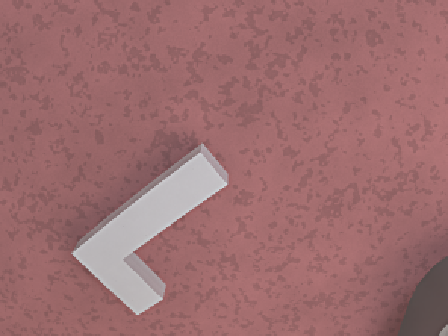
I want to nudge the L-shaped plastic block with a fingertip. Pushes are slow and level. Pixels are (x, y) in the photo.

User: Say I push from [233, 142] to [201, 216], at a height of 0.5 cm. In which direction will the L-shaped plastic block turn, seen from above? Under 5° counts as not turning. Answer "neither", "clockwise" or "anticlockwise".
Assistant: clockwise
